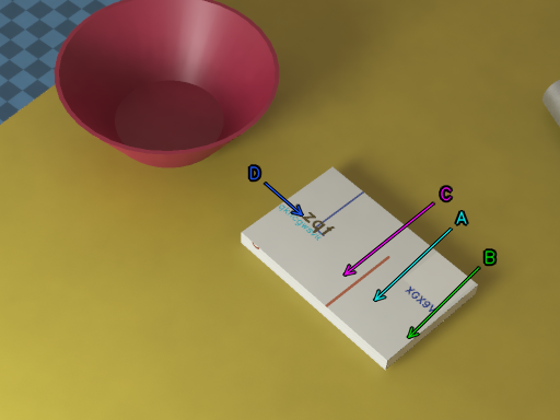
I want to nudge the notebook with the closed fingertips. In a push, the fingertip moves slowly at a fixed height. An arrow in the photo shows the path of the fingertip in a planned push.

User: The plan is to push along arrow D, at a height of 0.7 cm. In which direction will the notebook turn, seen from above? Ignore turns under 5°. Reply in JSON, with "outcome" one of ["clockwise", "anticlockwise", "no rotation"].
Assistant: {"outcome": "no rotation"}
